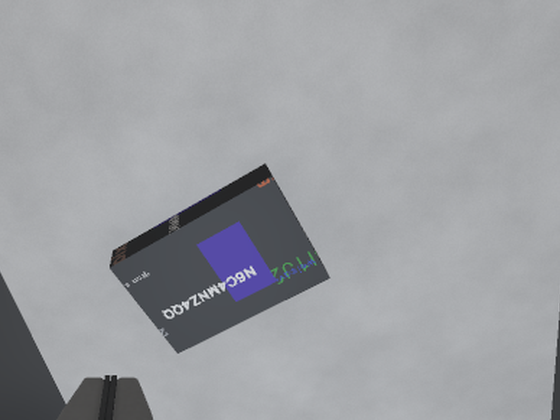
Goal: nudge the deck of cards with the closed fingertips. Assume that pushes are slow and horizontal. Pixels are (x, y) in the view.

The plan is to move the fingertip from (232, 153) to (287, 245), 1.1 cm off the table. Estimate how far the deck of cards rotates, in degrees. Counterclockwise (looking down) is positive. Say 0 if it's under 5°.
-40
